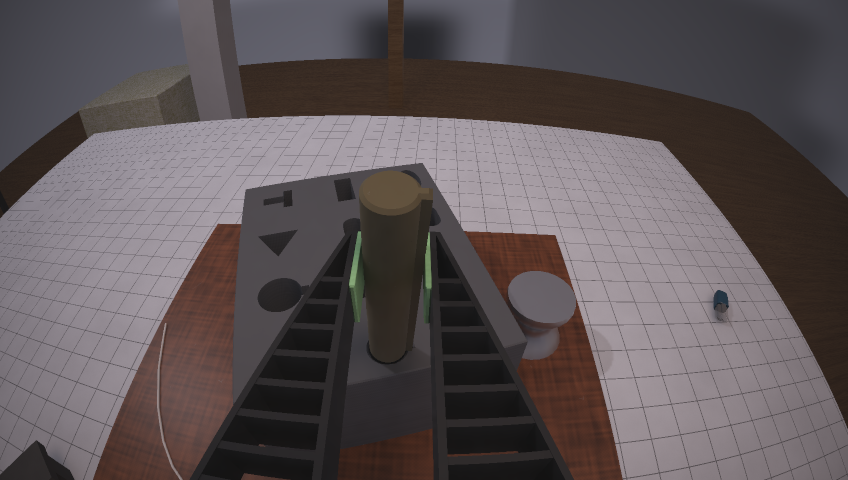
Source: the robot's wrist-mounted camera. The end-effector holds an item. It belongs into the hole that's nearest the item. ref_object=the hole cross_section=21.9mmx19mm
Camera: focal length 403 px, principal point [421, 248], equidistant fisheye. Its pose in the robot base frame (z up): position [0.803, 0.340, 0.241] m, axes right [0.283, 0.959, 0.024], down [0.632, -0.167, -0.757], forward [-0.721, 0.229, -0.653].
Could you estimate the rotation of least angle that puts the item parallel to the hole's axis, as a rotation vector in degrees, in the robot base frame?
[0, -11, 0]
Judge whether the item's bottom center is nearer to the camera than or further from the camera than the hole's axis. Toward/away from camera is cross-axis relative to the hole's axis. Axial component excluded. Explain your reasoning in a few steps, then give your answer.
Bottom at [387, 346], hole at [387, 347]
Gap along the axis ≈ 2.5 mm
Pushed straight in, it lands at [387, 349]
Its miss has a component of 2.3 px nearer to the camera
Scale that way ≈ 1.65 px/mm
Offset = 2.3 / 1.65 = 1.4 mm
Final answer: Nearer
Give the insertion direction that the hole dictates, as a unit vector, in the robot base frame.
[0.00, 0.00, -1.00]
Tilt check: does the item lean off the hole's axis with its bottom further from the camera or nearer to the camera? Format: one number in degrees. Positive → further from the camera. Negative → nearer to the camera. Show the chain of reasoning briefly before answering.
If it were straight, the item would be seen about 35° from end-on
It's seen about 24° from end-on
Its tail end leans 35 - 24 = 11° nearer to the camera, so its bottom points further from the camera
Final answer: 11
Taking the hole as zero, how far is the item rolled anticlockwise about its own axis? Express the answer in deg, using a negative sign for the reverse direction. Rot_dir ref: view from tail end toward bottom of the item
-16
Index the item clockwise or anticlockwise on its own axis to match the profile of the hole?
Anticlockwise
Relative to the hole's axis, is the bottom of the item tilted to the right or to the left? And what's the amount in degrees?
2 deg left
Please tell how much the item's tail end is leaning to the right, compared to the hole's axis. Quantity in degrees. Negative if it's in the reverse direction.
2
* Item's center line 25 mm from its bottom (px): [388, 323]
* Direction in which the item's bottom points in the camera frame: [-0.08, 0.62, 0.78]
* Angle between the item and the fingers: 79 deg
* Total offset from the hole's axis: 1.4 mm
